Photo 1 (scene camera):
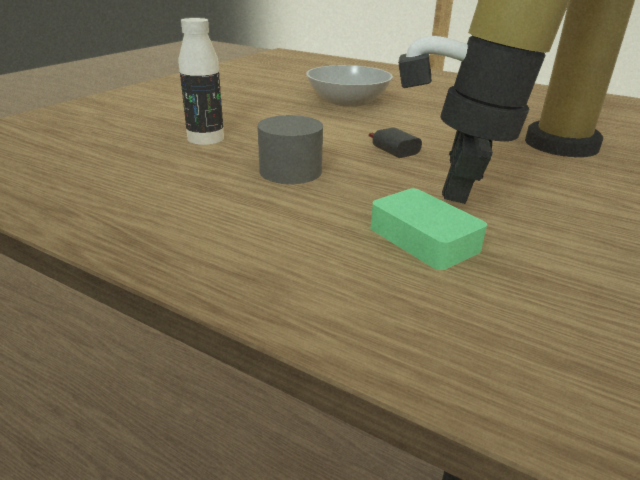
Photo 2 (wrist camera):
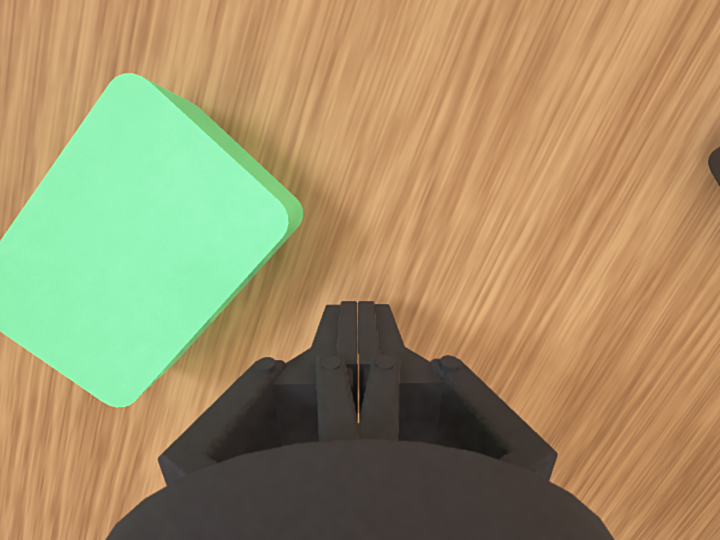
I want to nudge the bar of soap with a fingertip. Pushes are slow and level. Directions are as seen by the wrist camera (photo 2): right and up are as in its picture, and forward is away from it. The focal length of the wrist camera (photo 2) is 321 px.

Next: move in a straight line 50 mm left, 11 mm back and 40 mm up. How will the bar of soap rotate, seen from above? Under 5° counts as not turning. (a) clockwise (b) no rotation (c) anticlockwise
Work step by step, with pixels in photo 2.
The push goes from [357, 330] to [195, 208].
In photo 2, it goes mostly left.
The center of mass is at [151, 253].
The push's line passes above the center of mass.
Pushing left, above the center of mass, turns it counterclockwise.
Answer: c
